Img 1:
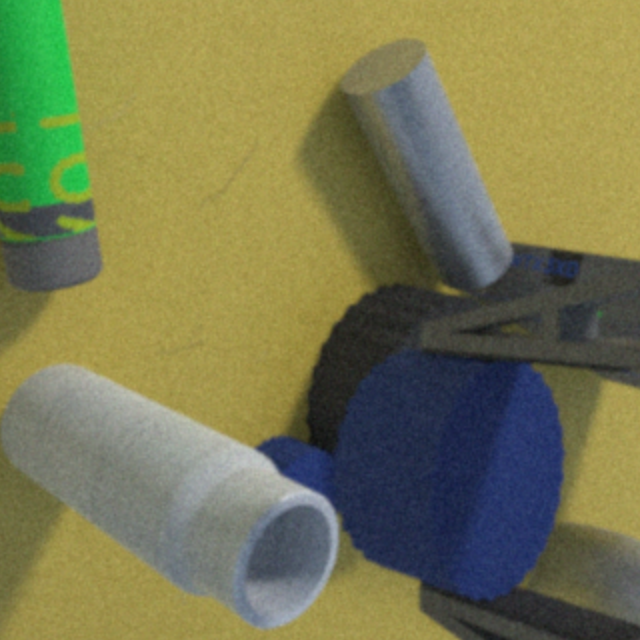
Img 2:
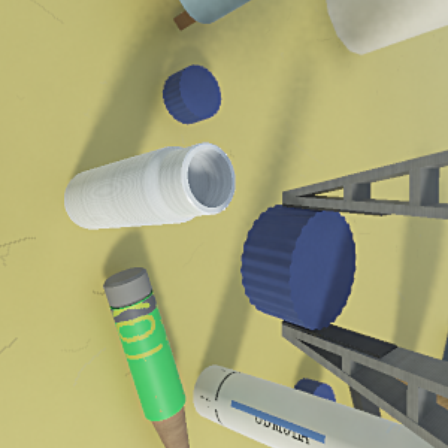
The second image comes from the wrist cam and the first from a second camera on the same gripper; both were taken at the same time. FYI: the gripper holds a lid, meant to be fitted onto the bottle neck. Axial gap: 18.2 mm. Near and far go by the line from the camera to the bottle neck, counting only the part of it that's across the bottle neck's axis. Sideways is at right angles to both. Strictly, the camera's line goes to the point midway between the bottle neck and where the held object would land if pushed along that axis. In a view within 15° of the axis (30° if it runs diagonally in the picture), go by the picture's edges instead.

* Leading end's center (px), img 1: (408,456)
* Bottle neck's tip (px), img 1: (290,560)
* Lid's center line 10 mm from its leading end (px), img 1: (484,473)
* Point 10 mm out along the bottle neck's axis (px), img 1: (344,593)
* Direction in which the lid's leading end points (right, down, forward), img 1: [-0.69, -0.01, 0.73]
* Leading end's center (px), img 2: (278,258)
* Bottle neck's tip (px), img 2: (210,178)
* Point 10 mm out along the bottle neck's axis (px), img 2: (238,173)
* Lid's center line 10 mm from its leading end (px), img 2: (316,266)
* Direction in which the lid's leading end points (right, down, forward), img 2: [-0.69, -0.01, 0.73]
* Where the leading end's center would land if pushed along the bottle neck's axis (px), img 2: (222,257)
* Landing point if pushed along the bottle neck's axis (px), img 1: (298,412)
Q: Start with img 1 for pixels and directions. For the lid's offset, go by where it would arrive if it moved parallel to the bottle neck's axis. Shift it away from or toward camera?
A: Away
